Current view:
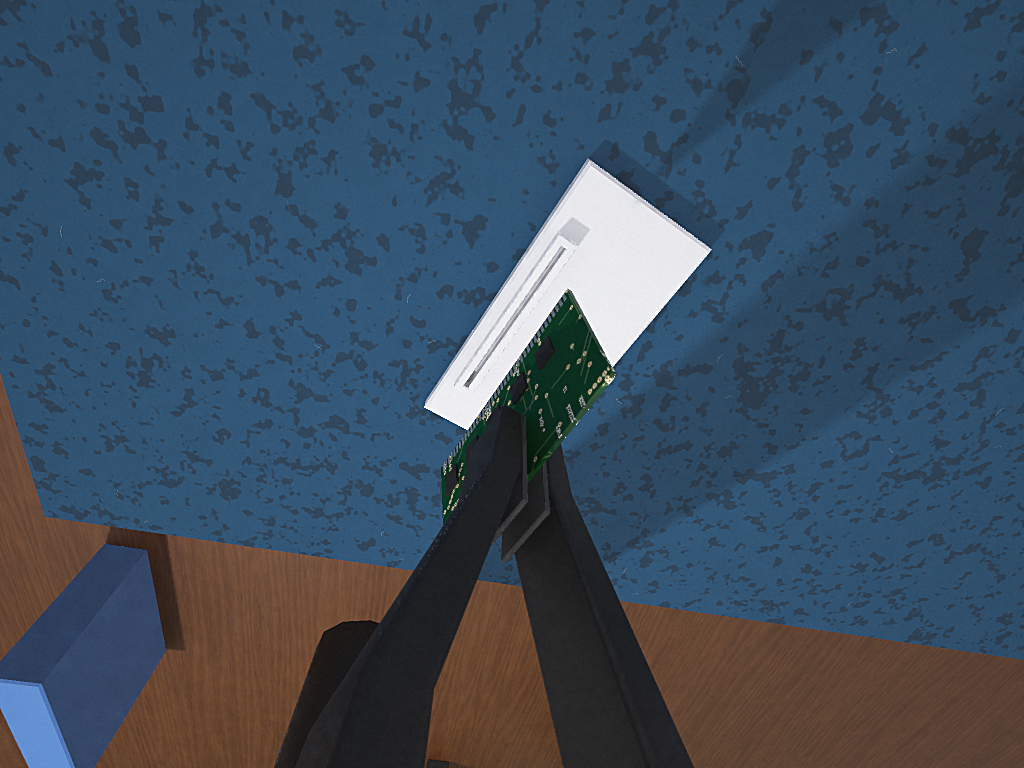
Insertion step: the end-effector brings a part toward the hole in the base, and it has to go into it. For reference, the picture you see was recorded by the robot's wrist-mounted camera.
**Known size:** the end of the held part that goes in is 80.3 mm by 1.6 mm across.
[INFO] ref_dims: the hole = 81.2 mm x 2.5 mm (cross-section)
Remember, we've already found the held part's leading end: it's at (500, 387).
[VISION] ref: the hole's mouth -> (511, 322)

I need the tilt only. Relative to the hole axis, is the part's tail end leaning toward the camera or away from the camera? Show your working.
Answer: Leading end at (500, 387)
10 mm back along its center line: (503, 405)
If it were straight, that would be at (499, 403)
The difference has a component of 2.1 px away from the camera
At about 2.68 px/mm, that's 2.1 / 2.68 = 0.8 mm
Its tail end leans asin(0.8 / 10) = 5° that way, so its leading end points toward the camera
=> away
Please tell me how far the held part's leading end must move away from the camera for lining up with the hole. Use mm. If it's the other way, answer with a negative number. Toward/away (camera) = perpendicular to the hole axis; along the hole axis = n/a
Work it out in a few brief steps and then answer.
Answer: Leading end at (500, 387), hole at (511, 322)
Gap along the axis ≈ 70.2 mm
Pushed straight in, it lands at (504, 308)
Its miss has a component of 13.3 px toward the camera
Scale that way ≈ 2.07 px/mm
Offset = 13.3 / 2.07 = 6.4 mm
=> 6.4
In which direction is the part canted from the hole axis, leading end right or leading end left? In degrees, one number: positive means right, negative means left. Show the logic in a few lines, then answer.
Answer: Leading end at (500, 387)
10 mm back along its center line: (503, 405)
If it were straight, that would be at (499, 403)
The difference has a component of 4.6 px right
At about 3.15 px/mm, that's 4.6 / 3.15 = 1.5 mm
Its tail end leans asin(1.5 / 10) = 9° that way, so its leading end points left
=> -9
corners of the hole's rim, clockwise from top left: (560, 248), (564, 251), (468, 386), (464, 384)
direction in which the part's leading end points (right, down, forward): [-0.13, -0.56, 0.82]
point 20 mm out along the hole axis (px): (510, 341)
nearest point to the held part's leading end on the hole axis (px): (509, 404)
